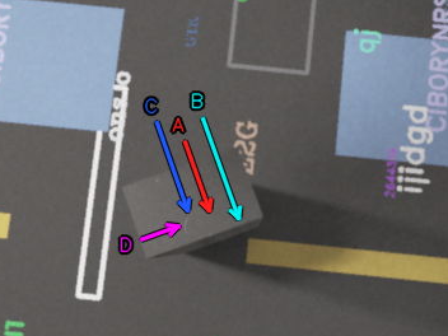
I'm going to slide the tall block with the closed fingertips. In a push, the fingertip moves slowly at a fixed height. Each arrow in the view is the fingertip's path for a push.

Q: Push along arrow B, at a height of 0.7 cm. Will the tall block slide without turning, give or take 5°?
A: No
